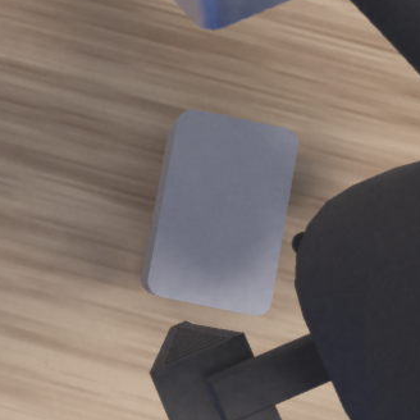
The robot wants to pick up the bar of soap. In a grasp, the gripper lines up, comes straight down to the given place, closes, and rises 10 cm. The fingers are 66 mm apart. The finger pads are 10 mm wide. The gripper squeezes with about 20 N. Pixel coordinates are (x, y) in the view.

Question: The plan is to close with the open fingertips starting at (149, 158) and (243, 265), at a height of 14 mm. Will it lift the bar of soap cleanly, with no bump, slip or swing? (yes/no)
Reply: no
